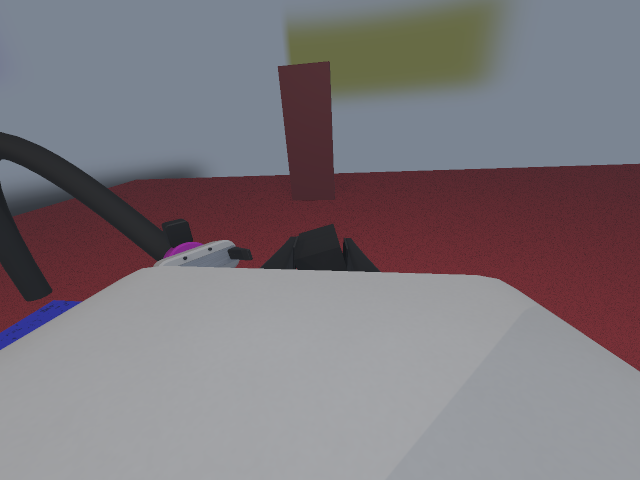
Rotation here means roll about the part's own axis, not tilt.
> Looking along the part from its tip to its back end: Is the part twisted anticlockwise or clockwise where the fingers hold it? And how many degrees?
18 deg clockwise
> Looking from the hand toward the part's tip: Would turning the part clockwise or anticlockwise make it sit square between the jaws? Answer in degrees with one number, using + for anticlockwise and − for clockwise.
-18
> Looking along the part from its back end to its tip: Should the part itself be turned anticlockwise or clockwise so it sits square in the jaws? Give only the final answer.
Clockwise
